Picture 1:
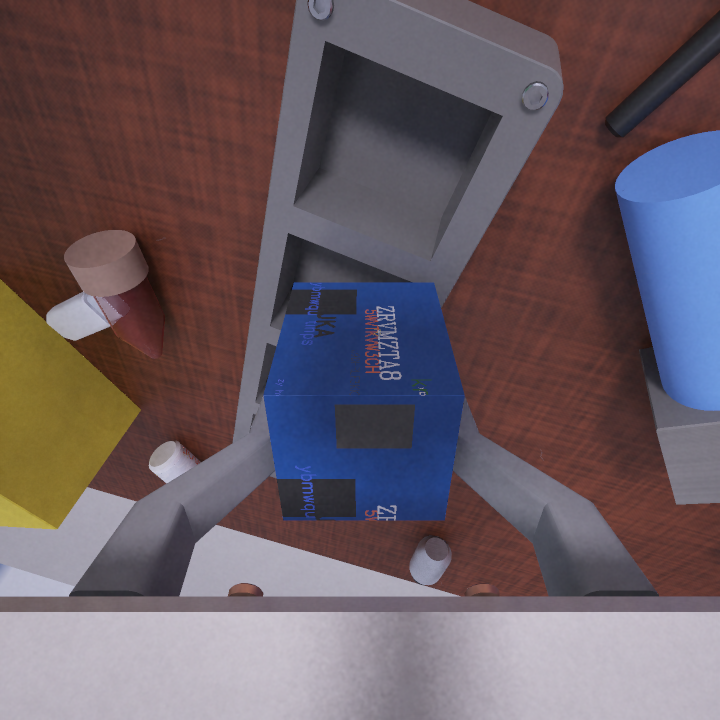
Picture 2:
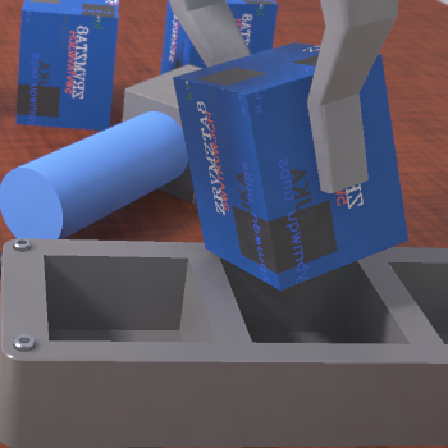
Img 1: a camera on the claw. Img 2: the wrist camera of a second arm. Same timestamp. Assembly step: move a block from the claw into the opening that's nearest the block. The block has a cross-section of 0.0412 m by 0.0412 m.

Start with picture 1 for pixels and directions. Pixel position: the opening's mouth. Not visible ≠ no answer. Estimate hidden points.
(337, 307)
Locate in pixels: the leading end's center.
(364, 341)
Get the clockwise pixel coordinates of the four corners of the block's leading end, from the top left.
(293, 282), (434, 282), (423, 391), (304, 391)
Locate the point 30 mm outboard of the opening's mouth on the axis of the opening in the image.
(309, 373)
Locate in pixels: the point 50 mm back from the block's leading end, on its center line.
(364, 457)
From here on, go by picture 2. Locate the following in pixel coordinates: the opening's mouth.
(309, 298)
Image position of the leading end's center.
(302, 244)
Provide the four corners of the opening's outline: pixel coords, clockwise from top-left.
(219, 258), (357, 261), (410, 344), (252, 342)
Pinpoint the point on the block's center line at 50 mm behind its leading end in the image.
(274, 74)
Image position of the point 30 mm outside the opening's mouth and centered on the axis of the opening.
(326, 200)
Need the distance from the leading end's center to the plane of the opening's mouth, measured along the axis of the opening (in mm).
10.0 mm
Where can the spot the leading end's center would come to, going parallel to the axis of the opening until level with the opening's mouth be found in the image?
(297, 275)
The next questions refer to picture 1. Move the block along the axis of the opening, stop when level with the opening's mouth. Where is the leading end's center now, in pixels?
(371, 320)
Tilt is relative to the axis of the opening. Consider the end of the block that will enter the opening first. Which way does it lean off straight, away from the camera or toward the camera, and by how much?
Away from the camera, 15°
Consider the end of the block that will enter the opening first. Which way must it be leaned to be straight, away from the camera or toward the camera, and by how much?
Toward the camera, 15°
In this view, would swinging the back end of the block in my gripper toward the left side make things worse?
No
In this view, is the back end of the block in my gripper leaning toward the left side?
No
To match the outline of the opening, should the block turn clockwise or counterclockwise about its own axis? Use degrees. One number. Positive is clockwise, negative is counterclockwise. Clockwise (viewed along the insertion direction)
18
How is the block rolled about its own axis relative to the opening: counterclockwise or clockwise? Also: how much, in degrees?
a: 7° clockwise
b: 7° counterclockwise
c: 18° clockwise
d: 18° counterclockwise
d
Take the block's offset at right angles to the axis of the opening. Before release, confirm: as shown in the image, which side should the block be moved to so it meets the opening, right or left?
Left
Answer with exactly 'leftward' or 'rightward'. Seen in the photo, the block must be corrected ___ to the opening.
leftward
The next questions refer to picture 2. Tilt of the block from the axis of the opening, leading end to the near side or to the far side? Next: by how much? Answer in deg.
Near side, 4°
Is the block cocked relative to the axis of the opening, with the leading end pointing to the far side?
No
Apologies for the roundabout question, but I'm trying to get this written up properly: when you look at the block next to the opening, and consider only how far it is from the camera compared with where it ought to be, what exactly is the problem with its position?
It's too far from the camera
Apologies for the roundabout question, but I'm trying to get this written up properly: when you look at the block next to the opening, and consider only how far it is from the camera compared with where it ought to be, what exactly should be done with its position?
Move it closer to the camera
